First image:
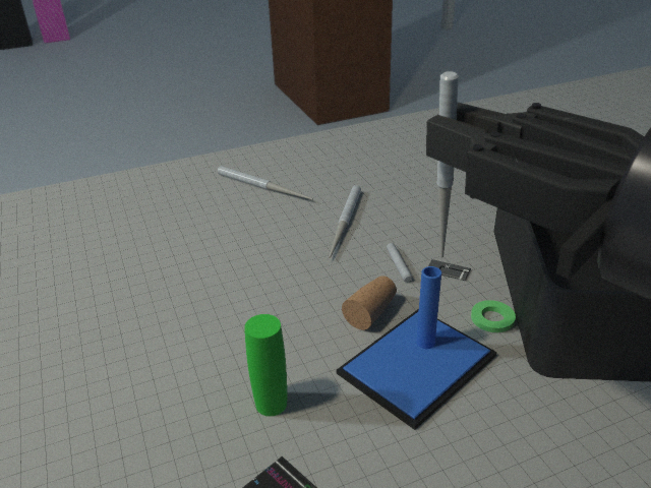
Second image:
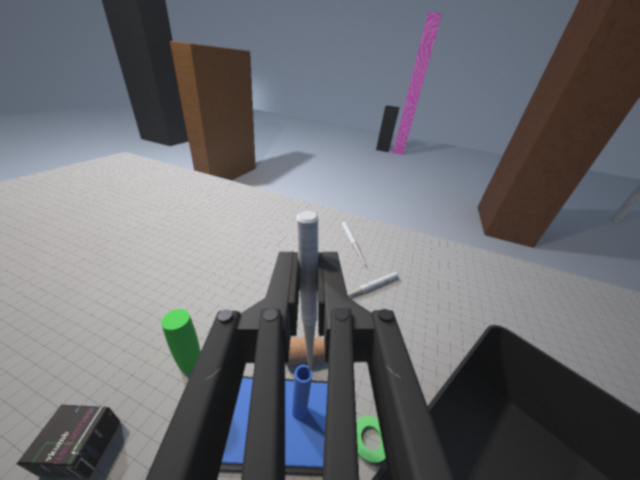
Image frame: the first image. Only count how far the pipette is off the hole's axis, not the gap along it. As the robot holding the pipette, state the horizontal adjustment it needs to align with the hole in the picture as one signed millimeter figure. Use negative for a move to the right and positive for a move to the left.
+6 mm

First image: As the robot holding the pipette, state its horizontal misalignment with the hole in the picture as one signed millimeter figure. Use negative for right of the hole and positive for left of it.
-6 mm

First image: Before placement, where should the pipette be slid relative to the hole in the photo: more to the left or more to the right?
It should be slid more to the left.

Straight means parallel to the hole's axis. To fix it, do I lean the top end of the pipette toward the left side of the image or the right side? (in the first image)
Right side

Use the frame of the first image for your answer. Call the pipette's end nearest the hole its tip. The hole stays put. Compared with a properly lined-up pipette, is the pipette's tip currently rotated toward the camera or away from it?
The tip is rotated 4° away from the camera.

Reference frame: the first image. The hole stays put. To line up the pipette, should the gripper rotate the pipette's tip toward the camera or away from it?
Rotate the tip 4° toward the camera.

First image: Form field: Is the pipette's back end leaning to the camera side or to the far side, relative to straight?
The back end leans 4° to the camera side.
